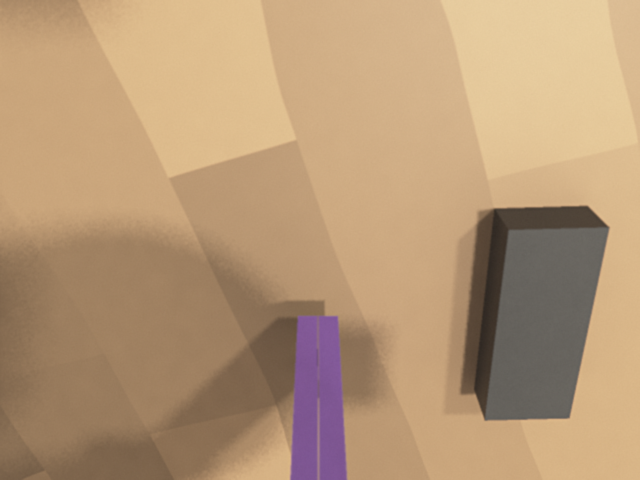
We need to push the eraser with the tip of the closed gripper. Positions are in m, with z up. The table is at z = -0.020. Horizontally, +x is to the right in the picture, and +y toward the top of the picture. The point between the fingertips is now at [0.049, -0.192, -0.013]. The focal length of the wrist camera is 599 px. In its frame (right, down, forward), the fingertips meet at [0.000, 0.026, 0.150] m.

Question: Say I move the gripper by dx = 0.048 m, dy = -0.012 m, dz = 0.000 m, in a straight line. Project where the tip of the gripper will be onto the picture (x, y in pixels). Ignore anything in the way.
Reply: [501, 379]

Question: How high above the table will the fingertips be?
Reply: 0.007 m

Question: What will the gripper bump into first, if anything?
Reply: The eraser
